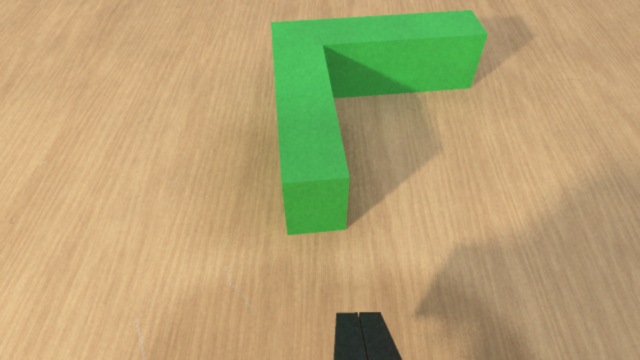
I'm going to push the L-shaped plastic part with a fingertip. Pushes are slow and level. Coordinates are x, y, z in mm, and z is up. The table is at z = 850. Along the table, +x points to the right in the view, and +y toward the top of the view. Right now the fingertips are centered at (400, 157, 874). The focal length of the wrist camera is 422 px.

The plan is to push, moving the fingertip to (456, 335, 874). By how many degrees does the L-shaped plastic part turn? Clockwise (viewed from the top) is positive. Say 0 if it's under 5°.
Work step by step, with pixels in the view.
The push goes from (358, 342) to (444, 1).
In the view, it goes mostly up.
The center of mass is at (347, 86). Projected to the push's height, it's at (348, 69).
The push's line passes right of the center of mass.
Pushing up, right of the center of mass, turns it counterclockwise.
Answer: -30

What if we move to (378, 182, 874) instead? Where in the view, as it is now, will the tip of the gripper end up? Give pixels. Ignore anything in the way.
(278, 256)
